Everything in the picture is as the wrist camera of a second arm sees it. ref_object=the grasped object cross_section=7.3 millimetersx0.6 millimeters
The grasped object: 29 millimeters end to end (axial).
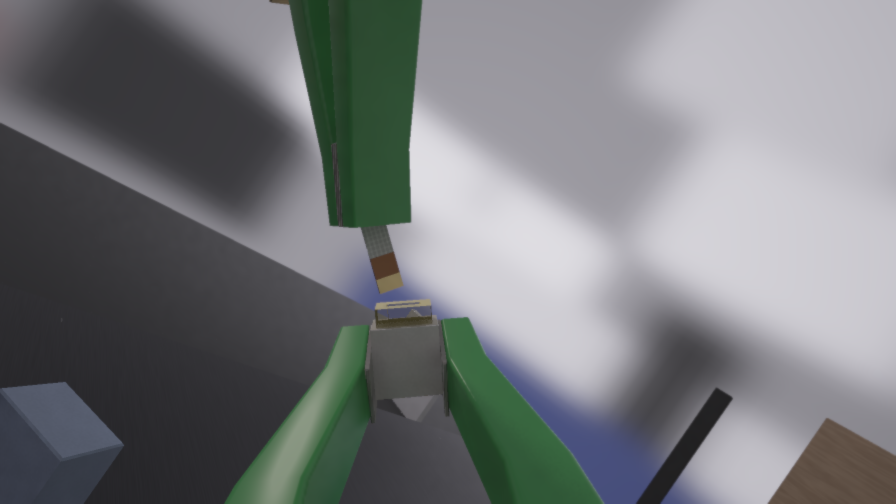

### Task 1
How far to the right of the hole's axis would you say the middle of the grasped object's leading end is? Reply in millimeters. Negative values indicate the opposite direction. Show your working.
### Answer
Tip at (391, 289), hole at (403, 304)
Gap along the axis ≈ 3.3 mm
Pushed straight in, it lands at (392, 301)
Its miss has a component of 10.4 px to the left
Scale that way ≈ 3.67 px/mm
Offset = 10.4 / 3.67 = 2.8 mm
=> -2.8
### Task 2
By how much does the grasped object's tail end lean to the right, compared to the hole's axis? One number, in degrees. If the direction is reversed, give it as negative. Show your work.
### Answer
Tip at (391, 289)
10 mm back along its center line: (381, 255)
If it were straight, that would be at (389, 254)
The difference has a component of 7.2 px to the left
At about 3.66 px/mm, that's 7.2 / 3.66 = 2.0 mm
Its tail end leans asin(2.0 / 10) = 12° that way, so its tip points to the right
=> -12
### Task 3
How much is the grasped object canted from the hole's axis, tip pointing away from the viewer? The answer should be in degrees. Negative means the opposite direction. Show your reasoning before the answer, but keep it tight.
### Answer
If it were straight, the grasped object would be seen about 79° from end-on
It's seen about 81° from end-on
Its tail end leans 81 - 79 = 2° away from the viewer, so its tip points toward the viewer
=> -2
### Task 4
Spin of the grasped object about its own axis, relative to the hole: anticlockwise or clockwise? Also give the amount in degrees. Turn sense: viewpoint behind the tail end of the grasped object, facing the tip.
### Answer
anticlockwise, 26°
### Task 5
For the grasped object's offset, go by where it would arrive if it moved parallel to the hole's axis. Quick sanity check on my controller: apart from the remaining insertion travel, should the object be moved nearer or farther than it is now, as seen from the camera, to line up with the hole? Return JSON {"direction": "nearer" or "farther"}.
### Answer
{"direction": "nearer"}
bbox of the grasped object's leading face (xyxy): [379, 285, 403, 294]
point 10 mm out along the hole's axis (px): (400, 267)
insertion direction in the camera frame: [0.06, 0.99, 0.12]
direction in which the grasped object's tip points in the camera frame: [0.26, 0.96, 0.11]
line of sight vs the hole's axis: 78°
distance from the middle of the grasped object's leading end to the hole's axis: 5.2 mm
